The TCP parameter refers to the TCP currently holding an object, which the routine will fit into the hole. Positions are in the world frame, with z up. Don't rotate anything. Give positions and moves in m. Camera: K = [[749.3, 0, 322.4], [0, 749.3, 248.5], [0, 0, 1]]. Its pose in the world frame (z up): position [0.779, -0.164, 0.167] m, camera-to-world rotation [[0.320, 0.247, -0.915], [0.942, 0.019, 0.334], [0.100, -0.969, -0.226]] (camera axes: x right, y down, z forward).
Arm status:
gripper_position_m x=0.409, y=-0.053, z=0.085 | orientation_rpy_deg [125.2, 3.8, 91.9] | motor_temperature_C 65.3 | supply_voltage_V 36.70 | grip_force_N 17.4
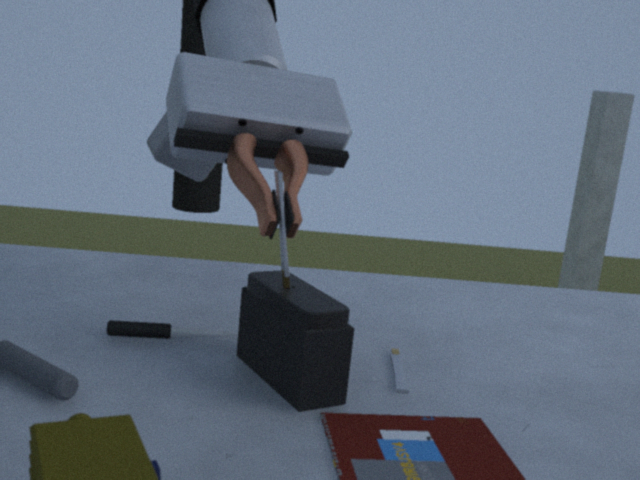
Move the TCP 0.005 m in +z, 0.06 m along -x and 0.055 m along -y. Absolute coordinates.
x=0.349, y=-0.108, z=0.090
